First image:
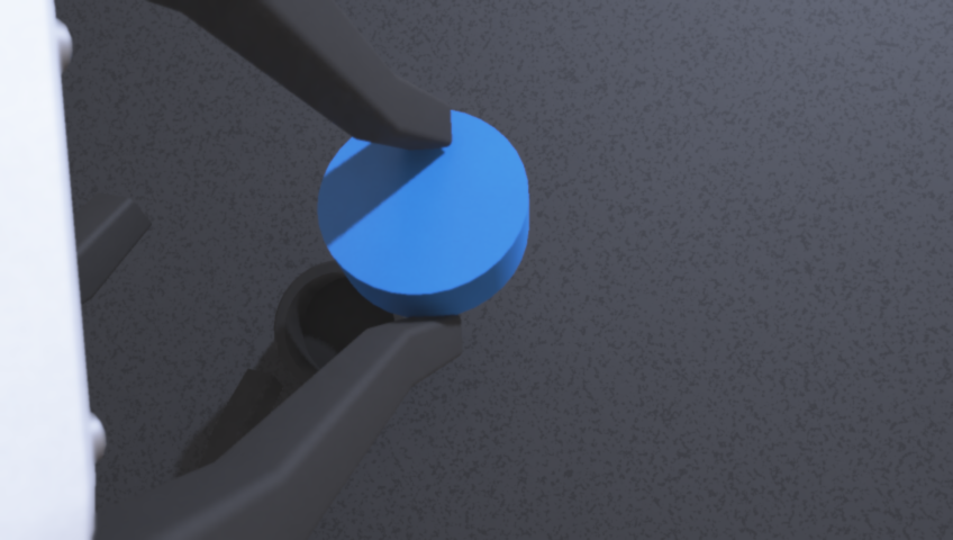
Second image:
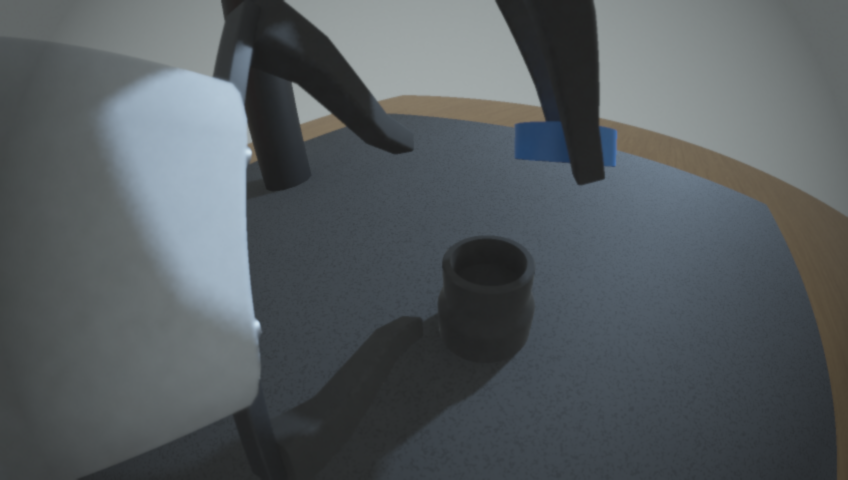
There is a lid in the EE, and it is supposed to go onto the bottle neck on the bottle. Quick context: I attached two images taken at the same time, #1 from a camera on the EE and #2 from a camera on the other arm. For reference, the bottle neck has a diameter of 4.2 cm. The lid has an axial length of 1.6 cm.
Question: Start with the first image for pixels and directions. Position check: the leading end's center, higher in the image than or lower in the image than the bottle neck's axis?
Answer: Higher
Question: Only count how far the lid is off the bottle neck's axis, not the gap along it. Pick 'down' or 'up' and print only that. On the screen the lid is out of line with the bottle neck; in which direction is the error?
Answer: up
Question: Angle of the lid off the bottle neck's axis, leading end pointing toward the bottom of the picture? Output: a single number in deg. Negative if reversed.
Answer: 18
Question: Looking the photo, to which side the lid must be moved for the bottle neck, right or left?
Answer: Left
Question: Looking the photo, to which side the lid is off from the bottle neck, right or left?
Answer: Right
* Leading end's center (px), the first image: [432, 228]
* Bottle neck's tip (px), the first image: [339, 327]
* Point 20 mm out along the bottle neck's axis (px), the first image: [317, 327]
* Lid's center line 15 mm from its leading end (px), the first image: [422, 197]
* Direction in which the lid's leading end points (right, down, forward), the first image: [0.07, 0.40, 0.91]
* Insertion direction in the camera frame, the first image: [0.08, 0.09, 0.99]
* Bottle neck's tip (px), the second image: [489, 260]
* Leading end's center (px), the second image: [565, 161]
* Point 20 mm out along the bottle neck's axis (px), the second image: [491, 221]
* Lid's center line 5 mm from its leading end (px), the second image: [565, 150]
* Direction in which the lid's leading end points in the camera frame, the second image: [0.02, 0.95, 0.32]
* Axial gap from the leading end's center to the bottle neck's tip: 0.0384 m
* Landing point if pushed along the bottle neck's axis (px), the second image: [554, 233]
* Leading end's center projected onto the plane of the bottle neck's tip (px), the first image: [451, 248]
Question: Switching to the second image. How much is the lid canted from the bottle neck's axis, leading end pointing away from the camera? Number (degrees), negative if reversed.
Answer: -18
